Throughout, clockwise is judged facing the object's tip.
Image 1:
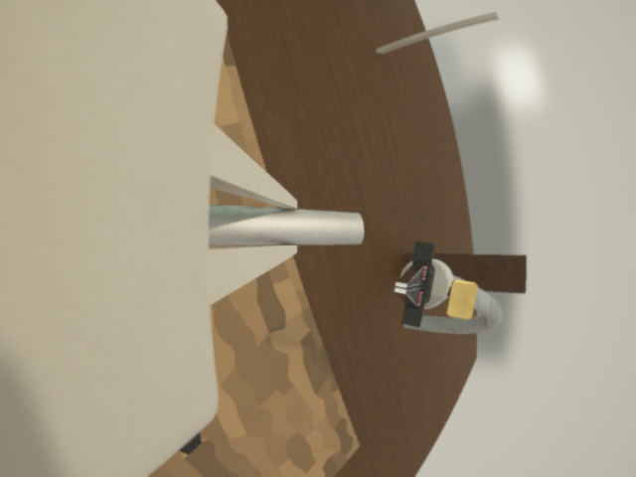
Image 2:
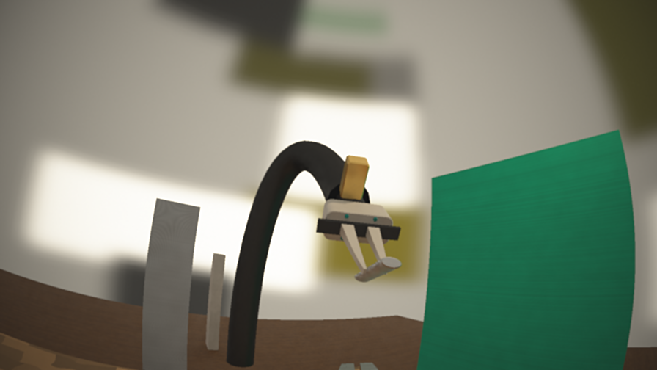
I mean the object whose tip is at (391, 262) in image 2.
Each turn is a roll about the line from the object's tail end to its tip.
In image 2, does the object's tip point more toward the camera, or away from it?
toward
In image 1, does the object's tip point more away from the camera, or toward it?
away
